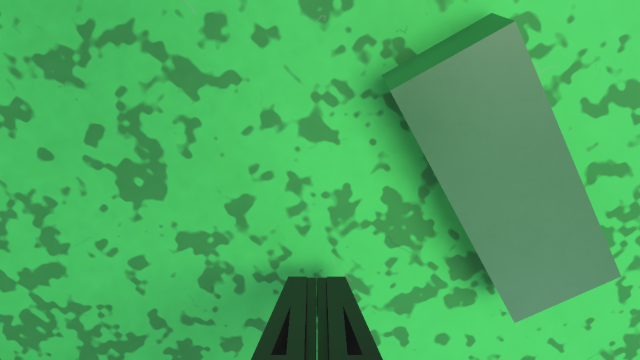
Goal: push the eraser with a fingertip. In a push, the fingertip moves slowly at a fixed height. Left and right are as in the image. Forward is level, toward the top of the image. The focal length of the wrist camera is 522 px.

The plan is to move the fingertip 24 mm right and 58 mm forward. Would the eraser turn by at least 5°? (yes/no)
yes
